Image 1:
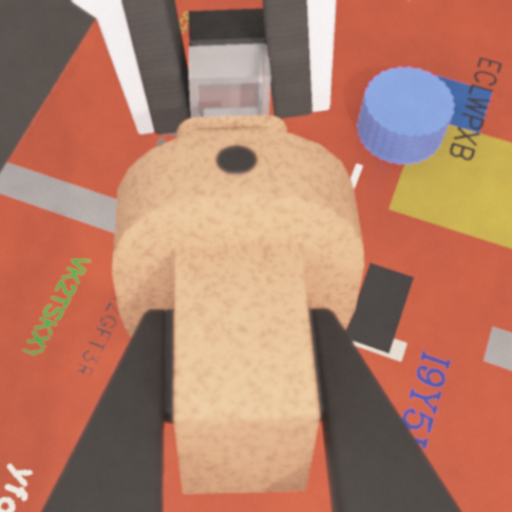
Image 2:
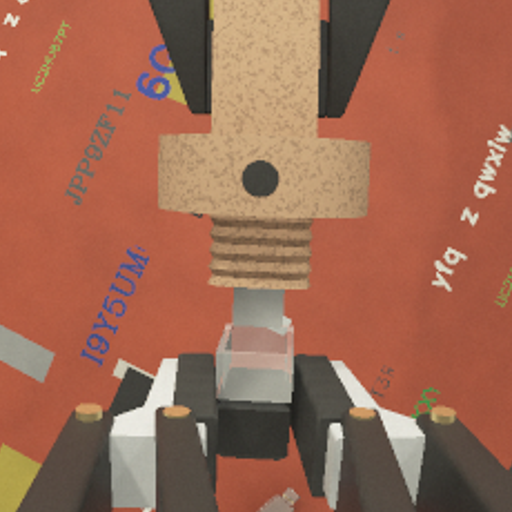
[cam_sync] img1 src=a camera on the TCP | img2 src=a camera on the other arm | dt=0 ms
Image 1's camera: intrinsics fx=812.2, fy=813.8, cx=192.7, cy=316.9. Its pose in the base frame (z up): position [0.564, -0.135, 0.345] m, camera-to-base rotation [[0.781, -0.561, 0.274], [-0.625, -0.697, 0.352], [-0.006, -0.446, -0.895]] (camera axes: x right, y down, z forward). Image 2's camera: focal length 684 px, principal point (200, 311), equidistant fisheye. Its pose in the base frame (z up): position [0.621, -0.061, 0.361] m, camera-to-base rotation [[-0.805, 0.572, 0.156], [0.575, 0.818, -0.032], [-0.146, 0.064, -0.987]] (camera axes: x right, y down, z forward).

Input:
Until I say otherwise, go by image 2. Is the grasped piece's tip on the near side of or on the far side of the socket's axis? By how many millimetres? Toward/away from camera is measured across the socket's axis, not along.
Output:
0 mm

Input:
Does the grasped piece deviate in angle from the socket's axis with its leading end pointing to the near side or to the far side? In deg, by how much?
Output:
0 degrees

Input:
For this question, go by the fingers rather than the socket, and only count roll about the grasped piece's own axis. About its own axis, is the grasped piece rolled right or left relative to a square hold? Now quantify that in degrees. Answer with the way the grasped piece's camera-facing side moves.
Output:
2 degrees right

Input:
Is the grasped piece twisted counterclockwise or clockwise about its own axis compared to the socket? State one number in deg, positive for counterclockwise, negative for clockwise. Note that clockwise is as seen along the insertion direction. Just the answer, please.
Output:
0

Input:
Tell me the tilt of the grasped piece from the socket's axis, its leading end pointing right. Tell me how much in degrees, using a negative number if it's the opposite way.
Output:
0

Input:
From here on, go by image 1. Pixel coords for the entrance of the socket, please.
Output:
(229, 126)

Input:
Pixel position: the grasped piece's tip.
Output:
(230, 142)

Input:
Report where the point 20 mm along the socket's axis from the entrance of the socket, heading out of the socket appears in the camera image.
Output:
(233, 197)

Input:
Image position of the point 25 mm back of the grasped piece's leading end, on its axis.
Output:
(234, 236)

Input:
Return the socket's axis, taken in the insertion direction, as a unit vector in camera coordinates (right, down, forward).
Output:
[-0.01, -0.81, 0.58]

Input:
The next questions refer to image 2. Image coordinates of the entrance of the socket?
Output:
(257, 338)

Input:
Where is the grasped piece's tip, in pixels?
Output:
(259, 316)

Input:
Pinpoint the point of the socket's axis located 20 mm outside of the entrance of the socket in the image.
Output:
(261, 247)

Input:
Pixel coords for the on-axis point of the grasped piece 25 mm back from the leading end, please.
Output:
(263, 200)

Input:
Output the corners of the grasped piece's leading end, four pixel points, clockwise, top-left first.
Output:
(239, 306), (281, 308), (281, 328), (233, 325)

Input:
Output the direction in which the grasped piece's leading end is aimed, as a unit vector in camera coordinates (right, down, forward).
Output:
[-0.02, 0.97, 0.23]

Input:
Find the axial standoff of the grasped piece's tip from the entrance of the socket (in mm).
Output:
5

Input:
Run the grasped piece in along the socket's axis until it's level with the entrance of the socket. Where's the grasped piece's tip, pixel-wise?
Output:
(258, 338)

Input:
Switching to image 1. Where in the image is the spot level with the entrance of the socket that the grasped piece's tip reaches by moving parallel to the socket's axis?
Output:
(229, 126)

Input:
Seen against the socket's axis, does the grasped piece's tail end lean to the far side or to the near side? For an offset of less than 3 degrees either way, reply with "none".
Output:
none
